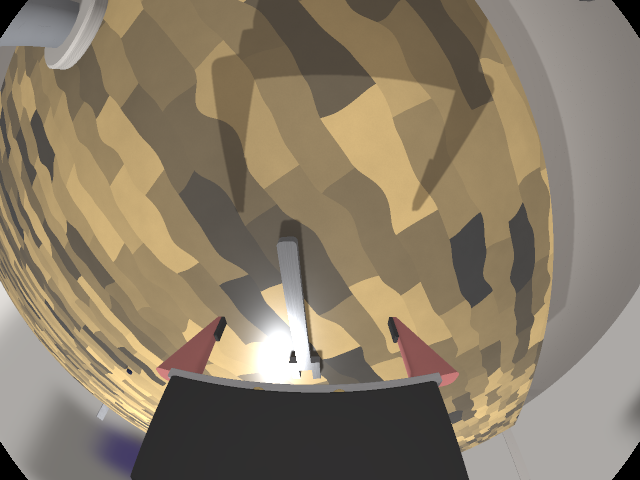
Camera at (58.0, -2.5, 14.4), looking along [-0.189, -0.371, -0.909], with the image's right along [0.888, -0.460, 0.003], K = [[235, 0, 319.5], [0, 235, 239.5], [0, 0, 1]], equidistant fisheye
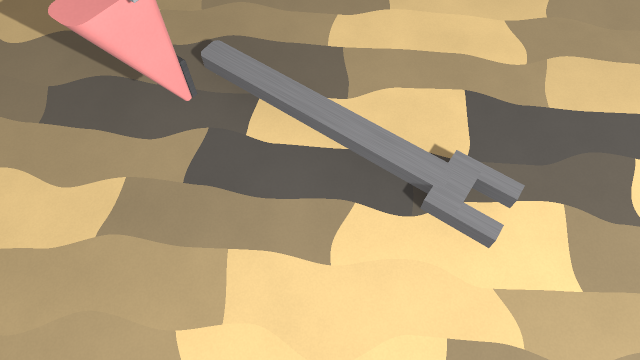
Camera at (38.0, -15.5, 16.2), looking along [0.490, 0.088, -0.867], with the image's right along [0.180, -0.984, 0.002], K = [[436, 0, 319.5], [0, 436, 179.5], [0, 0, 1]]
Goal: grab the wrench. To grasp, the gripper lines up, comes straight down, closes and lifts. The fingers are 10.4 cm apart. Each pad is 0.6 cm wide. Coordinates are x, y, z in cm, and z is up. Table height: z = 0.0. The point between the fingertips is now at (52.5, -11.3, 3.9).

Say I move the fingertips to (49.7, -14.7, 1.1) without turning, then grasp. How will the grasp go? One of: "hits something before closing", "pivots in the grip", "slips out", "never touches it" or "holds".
never touches it
